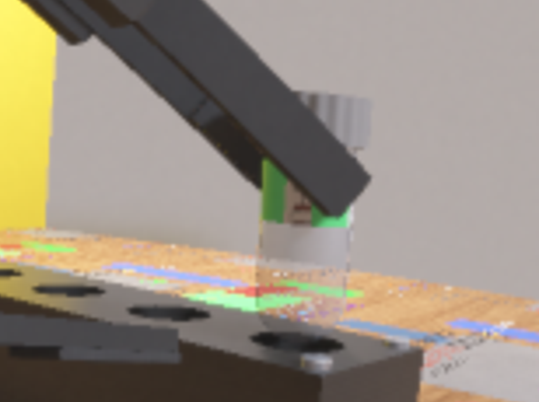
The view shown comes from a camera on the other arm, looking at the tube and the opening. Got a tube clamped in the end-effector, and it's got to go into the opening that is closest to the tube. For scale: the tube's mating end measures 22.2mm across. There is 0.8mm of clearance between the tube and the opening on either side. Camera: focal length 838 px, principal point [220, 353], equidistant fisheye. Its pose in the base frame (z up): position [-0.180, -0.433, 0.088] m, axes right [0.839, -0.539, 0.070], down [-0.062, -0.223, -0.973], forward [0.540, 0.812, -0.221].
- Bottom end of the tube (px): [296, 340]
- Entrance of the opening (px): [297, 341]
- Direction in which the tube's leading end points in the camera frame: [-0.06, 0.97, 0.24]
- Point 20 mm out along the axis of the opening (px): [304, 261]
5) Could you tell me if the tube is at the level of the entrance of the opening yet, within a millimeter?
Yes
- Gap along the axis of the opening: 0 mm
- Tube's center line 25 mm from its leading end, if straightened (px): [305, 239]
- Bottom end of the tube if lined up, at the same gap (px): [297, 340]
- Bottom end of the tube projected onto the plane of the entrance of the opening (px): [296, 341]
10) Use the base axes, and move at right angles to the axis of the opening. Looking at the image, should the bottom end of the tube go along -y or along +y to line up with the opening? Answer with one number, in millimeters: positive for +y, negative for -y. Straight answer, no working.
0
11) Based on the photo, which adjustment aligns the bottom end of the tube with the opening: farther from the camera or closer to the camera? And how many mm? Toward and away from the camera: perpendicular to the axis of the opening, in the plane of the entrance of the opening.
Hard to tell from this view: somewhere between 15 mm closer and 3 mm farther. I'd look again from closer, or from another side.
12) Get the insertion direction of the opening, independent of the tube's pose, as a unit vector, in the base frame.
[0.00, 0.00, -1.00]
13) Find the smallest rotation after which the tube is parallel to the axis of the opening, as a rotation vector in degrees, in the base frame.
[-1, 1, 0]
